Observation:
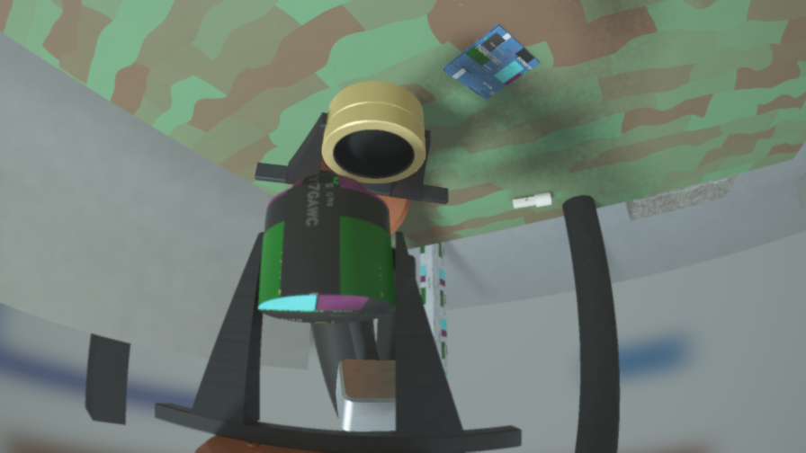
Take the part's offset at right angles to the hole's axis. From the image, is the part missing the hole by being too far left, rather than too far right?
Yes

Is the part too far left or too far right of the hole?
left

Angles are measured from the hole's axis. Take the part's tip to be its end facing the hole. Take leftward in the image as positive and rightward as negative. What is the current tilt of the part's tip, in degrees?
4°

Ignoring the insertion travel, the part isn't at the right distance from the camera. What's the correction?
Move it farther from the camera.

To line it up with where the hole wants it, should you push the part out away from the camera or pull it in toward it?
Push out
